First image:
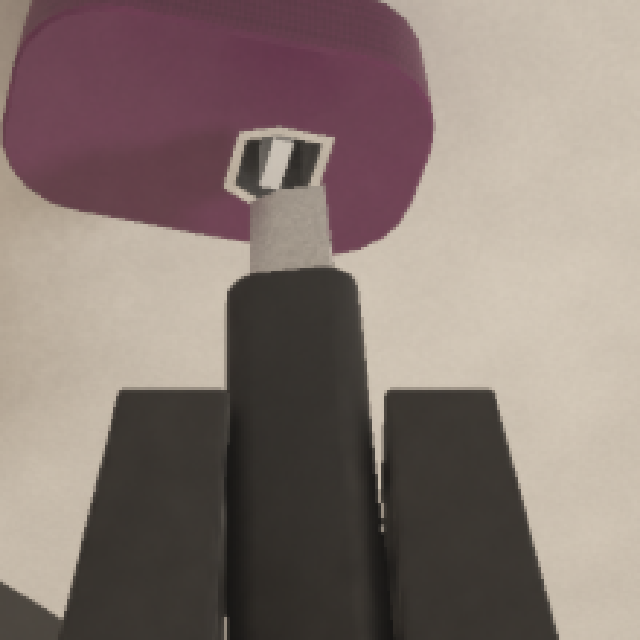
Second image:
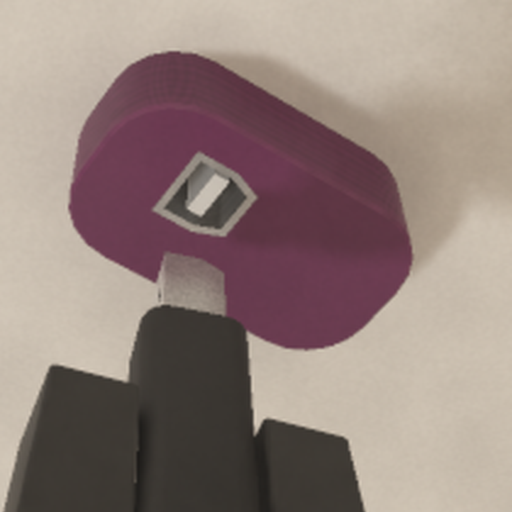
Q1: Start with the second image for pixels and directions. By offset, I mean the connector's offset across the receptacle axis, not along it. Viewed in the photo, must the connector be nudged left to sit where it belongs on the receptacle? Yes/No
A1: No
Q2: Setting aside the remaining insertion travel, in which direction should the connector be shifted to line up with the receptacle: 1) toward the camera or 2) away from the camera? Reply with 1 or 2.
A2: 1
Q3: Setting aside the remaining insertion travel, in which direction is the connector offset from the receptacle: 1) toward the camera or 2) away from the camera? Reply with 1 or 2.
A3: 2
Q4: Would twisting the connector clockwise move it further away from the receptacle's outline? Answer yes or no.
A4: No
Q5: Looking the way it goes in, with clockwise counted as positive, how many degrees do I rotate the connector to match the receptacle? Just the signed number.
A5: +20
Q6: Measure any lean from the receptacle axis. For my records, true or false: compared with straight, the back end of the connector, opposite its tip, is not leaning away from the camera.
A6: True
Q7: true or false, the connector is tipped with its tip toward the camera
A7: false
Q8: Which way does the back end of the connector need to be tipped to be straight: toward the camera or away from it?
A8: The back end needs to be tipped away from the camera.
